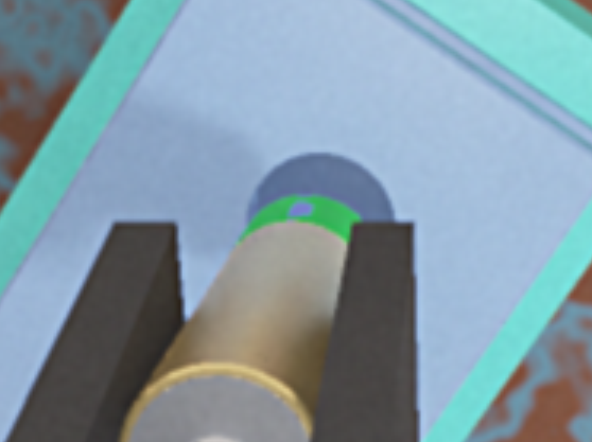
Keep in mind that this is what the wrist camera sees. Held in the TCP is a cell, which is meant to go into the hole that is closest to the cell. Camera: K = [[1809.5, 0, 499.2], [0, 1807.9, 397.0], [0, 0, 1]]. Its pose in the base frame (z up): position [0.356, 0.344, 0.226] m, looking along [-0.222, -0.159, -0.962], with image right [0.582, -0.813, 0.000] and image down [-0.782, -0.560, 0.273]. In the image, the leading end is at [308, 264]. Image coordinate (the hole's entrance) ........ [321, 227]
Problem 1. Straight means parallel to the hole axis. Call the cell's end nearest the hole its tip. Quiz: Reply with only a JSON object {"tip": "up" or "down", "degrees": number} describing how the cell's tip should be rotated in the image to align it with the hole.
{"tip": "down", "degrees": 2}
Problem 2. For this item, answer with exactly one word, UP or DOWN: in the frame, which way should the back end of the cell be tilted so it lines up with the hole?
UP
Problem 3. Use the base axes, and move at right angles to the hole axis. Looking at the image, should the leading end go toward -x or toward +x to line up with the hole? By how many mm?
1 mm +x
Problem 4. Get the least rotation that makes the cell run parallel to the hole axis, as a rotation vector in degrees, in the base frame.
[-1, 1, 0]
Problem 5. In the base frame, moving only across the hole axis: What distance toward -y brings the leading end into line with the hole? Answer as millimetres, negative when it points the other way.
-1
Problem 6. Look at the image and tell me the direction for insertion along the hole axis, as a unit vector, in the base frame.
[0.00, 0.00, -1.00]
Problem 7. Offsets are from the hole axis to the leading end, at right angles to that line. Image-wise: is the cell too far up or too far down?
Too far down
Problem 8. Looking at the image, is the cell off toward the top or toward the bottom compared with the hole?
It's off toward the bottom of the image.
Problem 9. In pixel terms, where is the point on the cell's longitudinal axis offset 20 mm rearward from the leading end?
[276, 337]
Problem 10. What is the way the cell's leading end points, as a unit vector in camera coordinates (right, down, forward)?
[0.00, -0.30, 0.95]
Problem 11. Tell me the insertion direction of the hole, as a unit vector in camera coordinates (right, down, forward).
[0.00, -0.27, 0.96]
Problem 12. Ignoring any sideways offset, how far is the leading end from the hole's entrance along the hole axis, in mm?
Hard to tell when looking along the axis: roughly 5 to 21 mm. A side view would help.
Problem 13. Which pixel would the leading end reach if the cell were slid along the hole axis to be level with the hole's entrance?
[321, 239]
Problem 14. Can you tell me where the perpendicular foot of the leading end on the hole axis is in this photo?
[308, 251]
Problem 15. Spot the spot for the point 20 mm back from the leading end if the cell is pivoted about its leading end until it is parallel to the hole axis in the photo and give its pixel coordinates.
[276, 328]
